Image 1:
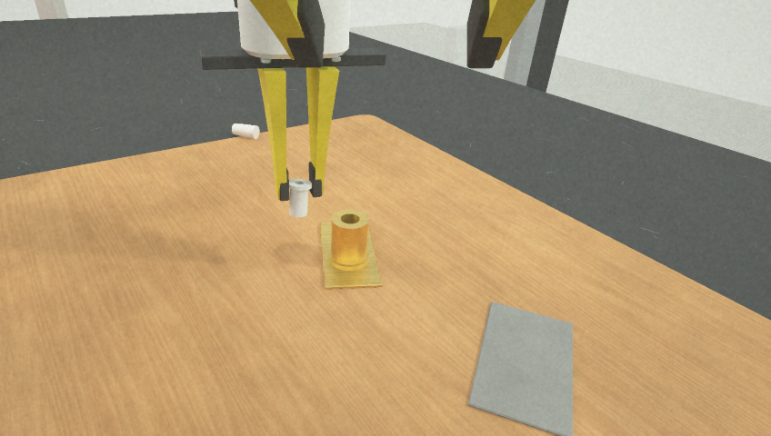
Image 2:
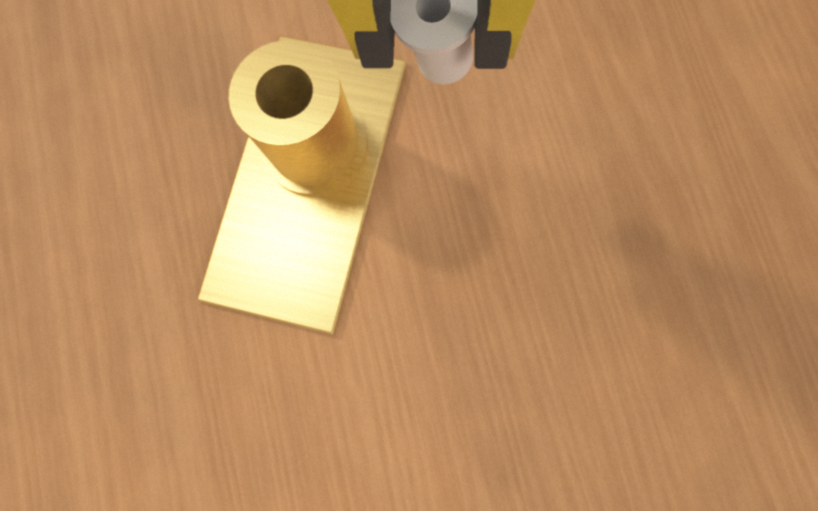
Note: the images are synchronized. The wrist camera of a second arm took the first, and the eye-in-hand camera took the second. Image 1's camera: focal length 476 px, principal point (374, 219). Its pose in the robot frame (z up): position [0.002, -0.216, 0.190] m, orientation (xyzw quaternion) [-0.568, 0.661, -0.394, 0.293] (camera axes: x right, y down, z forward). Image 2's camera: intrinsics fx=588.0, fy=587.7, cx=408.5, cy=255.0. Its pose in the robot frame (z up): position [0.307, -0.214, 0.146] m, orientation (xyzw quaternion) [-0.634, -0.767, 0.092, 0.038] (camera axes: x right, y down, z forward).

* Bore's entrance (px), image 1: (350, 218)
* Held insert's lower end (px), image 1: (298, 213)
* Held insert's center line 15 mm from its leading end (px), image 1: (299, 190)
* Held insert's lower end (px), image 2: (445, 57)
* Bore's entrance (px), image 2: (284, 91)
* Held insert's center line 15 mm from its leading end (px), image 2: (436, 19)
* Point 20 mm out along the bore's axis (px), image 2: (253, 39)
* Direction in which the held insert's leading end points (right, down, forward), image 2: [0.16, 0.08, 0.98]
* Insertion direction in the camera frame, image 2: [0.06, 0.19, 0.98]
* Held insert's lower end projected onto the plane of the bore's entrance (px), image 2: (445, 82)
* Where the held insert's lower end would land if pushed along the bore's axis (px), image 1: (298, 227)
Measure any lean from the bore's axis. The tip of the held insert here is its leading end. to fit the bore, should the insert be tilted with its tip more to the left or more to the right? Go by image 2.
left
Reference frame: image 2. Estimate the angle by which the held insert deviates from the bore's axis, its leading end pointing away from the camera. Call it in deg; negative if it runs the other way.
4
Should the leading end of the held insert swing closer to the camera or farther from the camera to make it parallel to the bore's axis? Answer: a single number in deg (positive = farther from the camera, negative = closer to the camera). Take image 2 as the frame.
-4
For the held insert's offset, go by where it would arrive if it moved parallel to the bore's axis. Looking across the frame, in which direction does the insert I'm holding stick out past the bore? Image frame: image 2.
To the right.
